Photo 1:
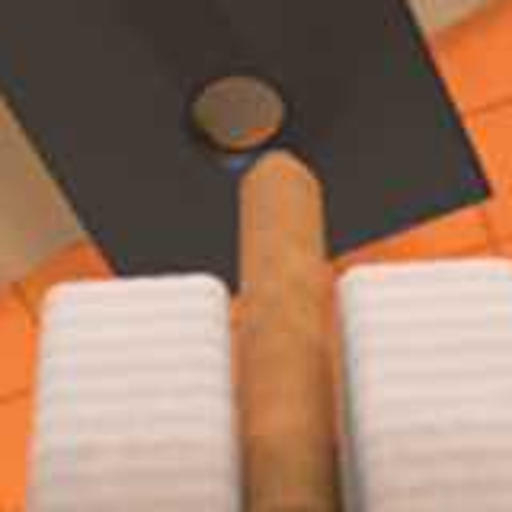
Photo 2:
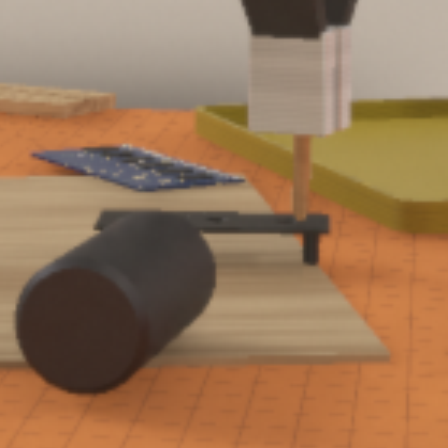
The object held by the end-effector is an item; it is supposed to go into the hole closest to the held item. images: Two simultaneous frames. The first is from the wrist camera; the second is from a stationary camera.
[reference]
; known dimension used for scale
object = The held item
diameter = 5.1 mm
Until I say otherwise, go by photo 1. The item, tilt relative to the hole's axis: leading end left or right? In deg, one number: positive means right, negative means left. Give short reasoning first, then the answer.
Leading end at (278, 166)
20 mm back along its center line: (286, 374)
If it were straight, that would be at (296, 367)
The difference has a component of 9.7 px left
At about 18.35 px/mm, that's 9.7 / 18.35 = 0.5 mm
Its tail end leans asin(0.5 / 20) = 1° that way, so its leading end points right
Answer: 1

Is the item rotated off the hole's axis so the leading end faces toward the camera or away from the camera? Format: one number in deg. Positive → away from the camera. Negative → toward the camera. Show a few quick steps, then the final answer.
Leading end at (278, 166)
20 mm back along its center line: (286, 374)
If it were straight, that would be at (296, 367)
The difference has a component of 6.5 px away from the camera
At about 14.07 px/mm, that's 6.5 / 14.07 = 0.5 mm
Its tail end leans asin(0.5 / 20) = 1° that way, so its leading end points toward the camera
Answer: -1

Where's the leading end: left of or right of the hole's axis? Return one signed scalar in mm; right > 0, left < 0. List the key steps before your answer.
Leading end at (278, 166), hole at (238, 121)
Gap along the axis ≈ 0.2 mm
Pushed straight in, it lands at (277, 165)
Its miss has a component of 35.9 px right
Scale that way ≈ 15.84 px/mm
Offset = 35.9 / 15.84 = 2.3 mm
Answer: 2.3

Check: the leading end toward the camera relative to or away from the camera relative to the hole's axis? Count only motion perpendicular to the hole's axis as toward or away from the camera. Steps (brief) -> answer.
Photo 1: leading end at (278, 166), hole at (238, 121)
Photo 2: leading end at (300, 219), hole at (286, 220)
Let g be the gap along the axis, d the offset away from photo 1's camera, and s the offset to the right in photo 1
s ≈ 2.3 mm
In photo 1 it looks 3.0 mm out along the axis: 0.52 g + 0.85 d - 0.02 s = 3.0
In photo 2 it looks 0.4 mm out along the axis: 0.98 g - 0.07 d + 0.18 s = 0.4
Solving: g = 0.2 mm, d = 3.4 mm
Answer: Away
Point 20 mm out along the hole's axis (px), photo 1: (250, 318)
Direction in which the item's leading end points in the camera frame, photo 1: [0.00, -0.64, 0.77]
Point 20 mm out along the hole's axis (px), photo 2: (287, 153)
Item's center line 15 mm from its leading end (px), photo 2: (301, 170)
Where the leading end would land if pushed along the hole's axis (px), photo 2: (300, 220)

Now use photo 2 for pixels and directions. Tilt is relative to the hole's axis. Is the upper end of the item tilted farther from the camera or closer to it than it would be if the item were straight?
closer

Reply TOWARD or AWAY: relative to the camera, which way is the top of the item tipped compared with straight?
TOWARD
